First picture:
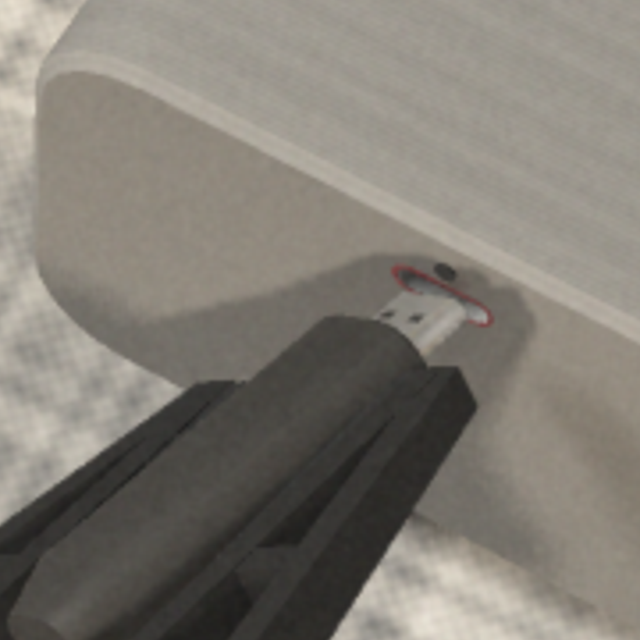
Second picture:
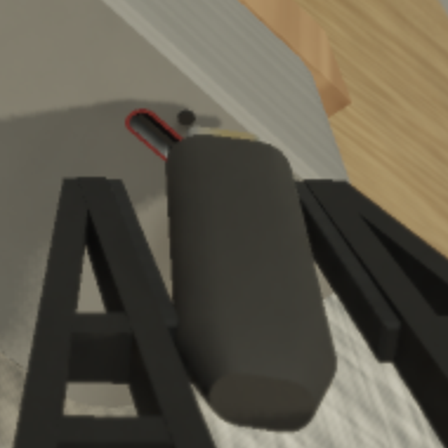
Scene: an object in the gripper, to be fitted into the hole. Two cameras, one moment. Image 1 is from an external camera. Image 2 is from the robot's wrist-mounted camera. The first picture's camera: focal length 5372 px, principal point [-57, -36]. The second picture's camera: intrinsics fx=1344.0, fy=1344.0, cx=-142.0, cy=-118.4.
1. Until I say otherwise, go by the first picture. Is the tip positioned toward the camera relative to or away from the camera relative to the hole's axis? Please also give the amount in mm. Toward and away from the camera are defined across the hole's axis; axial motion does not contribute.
Toward, 7.6 mm
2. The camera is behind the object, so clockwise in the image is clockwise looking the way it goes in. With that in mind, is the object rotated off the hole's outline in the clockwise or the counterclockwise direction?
It's rotated off in the counterclockwise direction.
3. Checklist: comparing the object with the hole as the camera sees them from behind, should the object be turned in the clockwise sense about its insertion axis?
Yes
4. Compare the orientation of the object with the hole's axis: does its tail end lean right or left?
Left
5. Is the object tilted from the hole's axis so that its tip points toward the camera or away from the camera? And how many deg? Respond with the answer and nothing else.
Away, 1.9 deg
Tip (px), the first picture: [435, 305]
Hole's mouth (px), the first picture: [442, 295]
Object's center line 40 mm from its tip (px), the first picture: [96, 596]
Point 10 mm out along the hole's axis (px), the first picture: [385, 385]
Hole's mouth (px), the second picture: [157, 135]
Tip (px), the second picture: [223, 138]
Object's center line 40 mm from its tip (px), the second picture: [255, 356]
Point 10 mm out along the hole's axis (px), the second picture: [168, 195]
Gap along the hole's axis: 5.2 mm
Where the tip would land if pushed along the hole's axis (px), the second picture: [215, 109]
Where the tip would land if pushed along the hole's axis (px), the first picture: [465, 259]
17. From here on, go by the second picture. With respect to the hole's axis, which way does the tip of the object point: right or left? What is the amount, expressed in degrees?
Right, 3.0 deg
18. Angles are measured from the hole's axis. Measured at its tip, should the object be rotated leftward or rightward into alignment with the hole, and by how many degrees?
Leftward, 3.0°
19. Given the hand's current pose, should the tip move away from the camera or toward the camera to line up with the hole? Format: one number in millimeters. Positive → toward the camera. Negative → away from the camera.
-2.5
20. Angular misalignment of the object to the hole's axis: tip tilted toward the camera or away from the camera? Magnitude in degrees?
Away, 14.5 deg
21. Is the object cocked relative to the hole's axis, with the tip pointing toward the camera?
No
